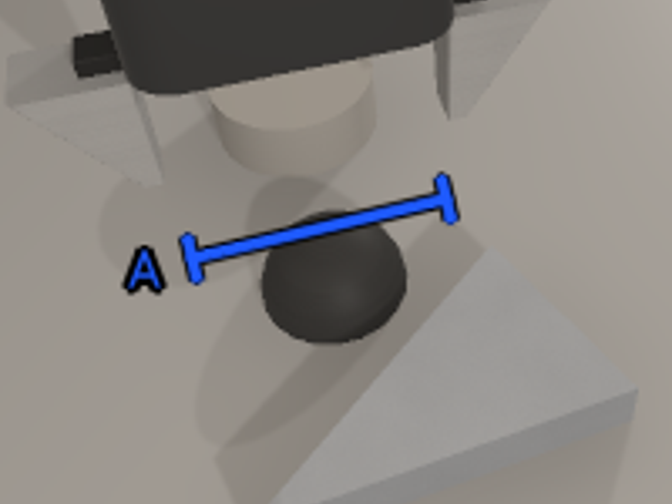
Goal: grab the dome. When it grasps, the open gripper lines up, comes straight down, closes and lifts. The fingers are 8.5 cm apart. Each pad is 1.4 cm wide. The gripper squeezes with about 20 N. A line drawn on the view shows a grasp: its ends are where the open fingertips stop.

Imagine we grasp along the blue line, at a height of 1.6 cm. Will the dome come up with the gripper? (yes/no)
no
